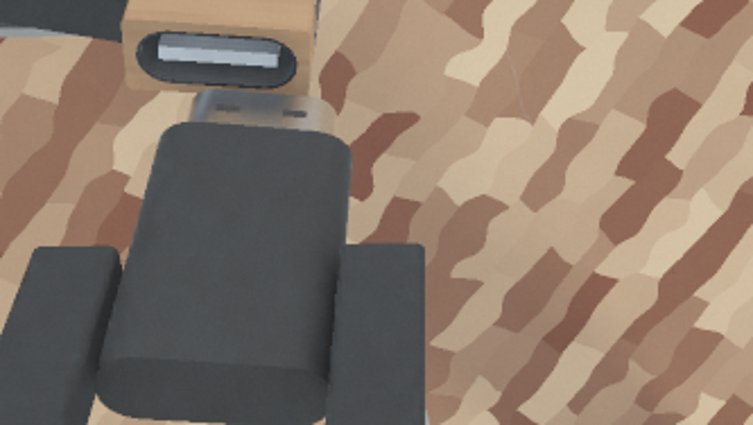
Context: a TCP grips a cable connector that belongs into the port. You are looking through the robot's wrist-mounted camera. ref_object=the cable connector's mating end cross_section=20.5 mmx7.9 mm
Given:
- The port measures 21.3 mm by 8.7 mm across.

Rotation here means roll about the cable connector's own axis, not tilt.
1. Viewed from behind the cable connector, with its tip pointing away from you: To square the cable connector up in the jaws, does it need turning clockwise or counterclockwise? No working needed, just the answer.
counterclockwise
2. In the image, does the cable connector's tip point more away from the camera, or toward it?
away
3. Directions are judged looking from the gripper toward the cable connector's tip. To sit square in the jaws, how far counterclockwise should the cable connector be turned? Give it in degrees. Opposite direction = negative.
7
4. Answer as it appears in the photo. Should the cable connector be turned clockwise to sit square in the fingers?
no
